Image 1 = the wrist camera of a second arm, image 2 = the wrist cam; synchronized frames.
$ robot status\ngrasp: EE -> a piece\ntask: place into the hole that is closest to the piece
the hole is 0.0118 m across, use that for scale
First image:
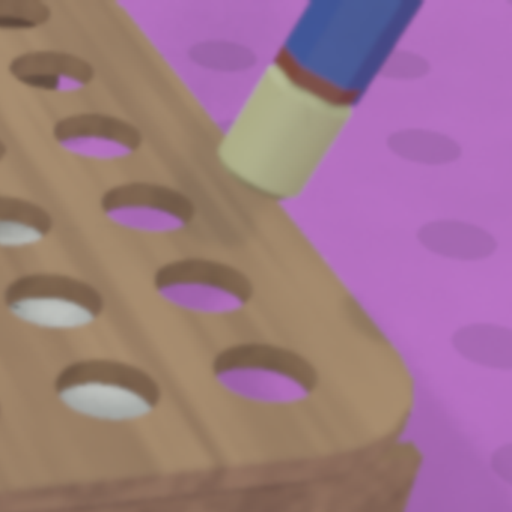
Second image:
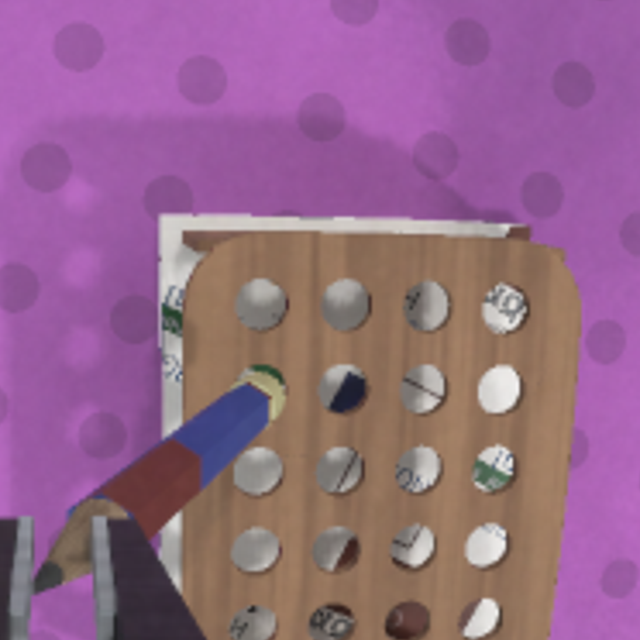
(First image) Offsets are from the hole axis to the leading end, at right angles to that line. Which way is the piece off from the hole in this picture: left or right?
right
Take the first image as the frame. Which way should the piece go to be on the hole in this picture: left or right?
left
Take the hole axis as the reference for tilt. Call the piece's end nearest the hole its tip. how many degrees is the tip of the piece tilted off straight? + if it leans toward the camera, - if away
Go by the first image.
+10°
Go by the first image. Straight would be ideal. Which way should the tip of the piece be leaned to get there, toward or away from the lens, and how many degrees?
Away from the lens, 10°
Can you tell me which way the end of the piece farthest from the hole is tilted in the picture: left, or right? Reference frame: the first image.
Right
